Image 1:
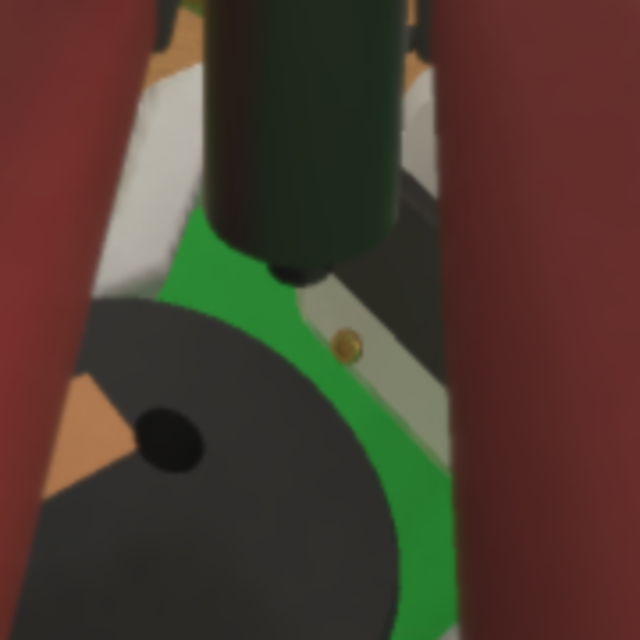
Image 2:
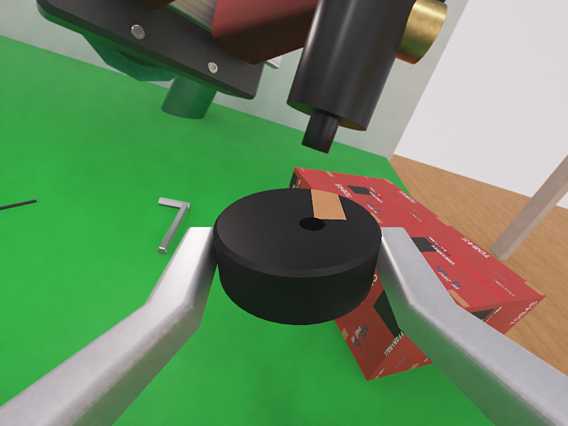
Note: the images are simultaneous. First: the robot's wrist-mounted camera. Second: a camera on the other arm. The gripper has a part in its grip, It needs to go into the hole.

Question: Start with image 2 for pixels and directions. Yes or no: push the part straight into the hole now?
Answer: No. Swing the part's back end 17 degrees left and 14 degrees towards the camera, pivoting on its leading end. Move the part 1 mm right and 5 mm away from the camera. Then push it straight in.

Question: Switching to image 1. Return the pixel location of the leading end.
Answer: [299, 265]

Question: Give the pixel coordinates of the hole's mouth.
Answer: [168, 440]

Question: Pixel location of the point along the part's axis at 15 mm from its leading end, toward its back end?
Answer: [302, 130]

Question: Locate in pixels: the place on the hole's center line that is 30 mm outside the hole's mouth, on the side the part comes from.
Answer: [285, 215]

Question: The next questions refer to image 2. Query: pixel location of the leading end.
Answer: [314, 149]

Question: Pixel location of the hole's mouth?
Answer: [312, 223]

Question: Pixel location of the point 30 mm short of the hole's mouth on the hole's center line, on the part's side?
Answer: [319, 110]

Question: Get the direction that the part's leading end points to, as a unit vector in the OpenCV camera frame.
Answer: [-0.32, 0.91, 0.26]

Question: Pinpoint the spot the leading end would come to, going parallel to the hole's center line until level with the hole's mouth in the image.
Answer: [309, 233]

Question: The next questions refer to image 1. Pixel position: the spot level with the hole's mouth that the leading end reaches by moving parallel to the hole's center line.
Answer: [213, 426]

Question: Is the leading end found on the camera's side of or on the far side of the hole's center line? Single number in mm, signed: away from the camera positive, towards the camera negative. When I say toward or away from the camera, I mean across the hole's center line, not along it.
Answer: +4
